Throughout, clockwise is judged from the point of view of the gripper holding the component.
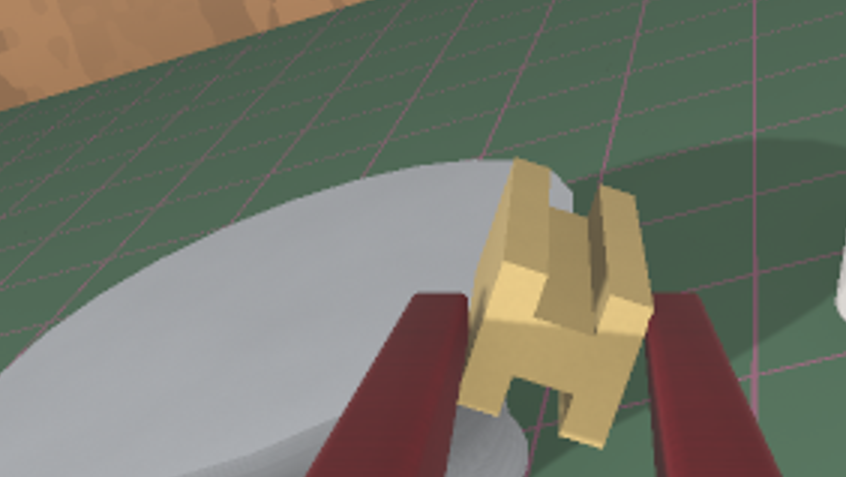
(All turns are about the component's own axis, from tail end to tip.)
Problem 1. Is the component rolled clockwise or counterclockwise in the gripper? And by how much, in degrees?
Clockwise, 18.8°
